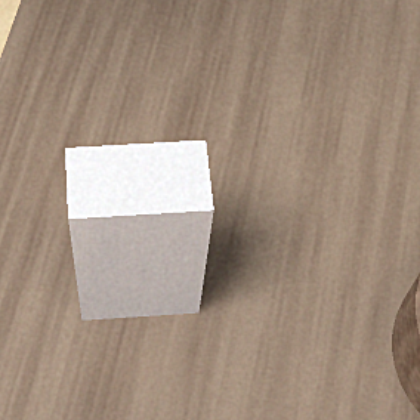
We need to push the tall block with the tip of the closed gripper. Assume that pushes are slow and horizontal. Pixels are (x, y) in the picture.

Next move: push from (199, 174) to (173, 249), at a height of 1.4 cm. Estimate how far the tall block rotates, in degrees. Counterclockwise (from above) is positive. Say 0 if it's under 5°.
-26

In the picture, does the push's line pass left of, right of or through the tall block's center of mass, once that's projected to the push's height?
Right of it

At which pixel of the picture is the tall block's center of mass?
(138, 238)

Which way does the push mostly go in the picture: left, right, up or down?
down
